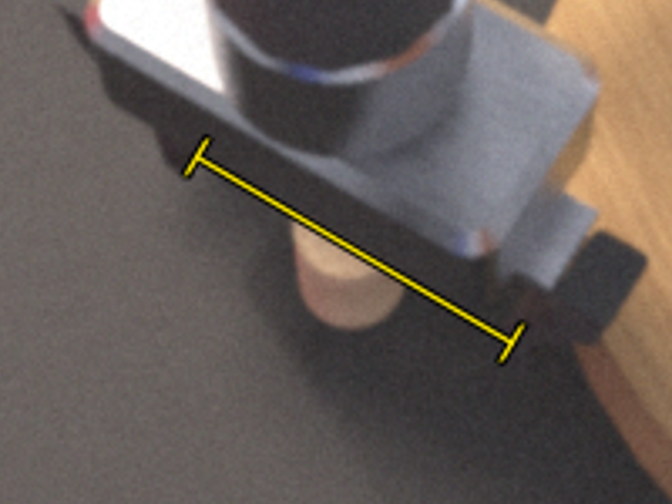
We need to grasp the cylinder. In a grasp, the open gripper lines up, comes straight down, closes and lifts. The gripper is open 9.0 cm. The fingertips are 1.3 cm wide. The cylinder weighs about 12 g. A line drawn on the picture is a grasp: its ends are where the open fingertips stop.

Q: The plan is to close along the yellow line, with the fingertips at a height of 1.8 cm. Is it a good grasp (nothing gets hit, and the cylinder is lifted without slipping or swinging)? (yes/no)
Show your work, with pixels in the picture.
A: Open fingertips: [197, 156] and [511, 343]
Way in: clear.
The fingers overlap it by 1.9 cm from their tips.
Width at the pads: 2.5 cm
Once gripped, the pads press on it head-on.
Weight: about 12 g
Center of mass: [350, 252], 0.1 cm horizontally from the middle of where it's gripped
The pads can hold that.
Answer: yes
